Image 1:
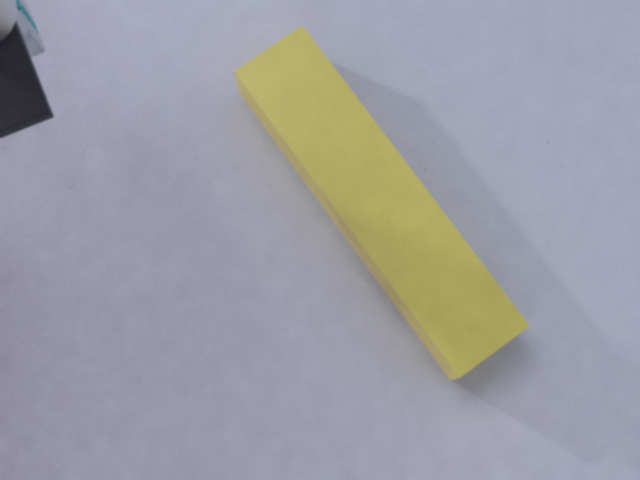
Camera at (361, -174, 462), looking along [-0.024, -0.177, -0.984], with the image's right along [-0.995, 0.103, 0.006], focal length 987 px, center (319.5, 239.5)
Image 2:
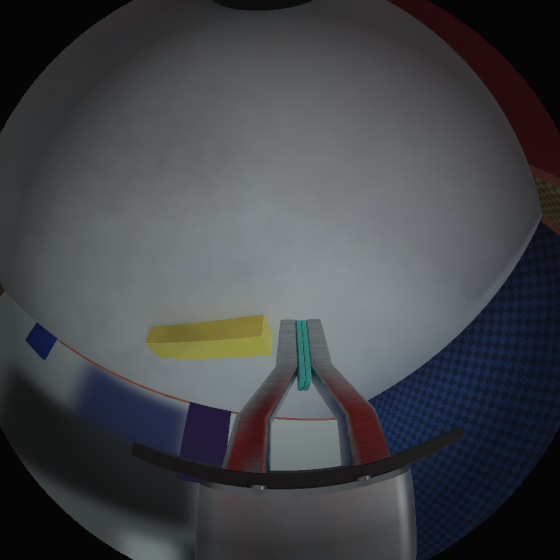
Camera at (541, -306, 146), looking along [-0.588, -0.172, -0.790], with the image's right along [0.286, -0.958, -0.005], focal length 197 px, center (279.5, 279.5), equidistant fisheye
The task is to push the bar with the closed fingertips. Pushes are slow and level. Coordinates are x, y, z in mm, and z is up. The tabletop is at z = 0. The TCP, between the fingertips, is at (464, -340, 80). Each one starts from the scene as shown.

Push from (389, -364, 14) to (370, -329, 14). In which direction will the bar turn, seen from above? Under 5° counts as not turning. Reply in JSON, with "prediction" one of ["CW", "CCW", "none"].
{"prediction": "none"}

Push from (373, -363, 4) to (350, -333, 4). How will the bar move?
It slides along with almost no turn.

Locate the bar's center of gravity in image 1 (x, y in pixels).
(376, 202)

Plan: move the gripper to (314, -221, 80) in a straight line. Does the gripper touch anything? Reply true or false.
false

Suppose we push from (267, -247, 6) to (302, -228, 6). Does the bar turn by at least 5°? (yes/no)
yes

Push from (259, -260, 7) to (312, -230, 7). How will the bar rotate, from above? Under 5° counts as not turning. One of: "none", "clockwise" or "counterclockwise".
clockwise

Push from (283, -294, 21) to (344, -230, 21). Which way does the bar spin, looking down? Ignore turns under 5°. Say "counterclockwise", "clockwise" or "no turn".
clockwise

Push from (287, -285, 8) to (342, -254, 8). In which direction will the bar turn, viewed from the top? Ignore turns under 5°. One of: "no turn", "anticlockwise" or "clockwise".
clockwise

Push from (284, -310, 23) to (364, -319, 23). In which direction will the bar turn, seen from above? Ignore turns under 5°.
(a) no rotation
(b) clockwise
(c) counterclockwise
c

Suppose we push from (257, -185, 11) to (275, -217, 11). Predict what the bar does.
It slides along with almost no turn.

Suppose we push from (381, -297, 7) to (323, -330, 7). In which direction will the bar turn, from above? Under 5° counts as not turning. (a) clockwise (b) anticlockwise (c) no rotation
a
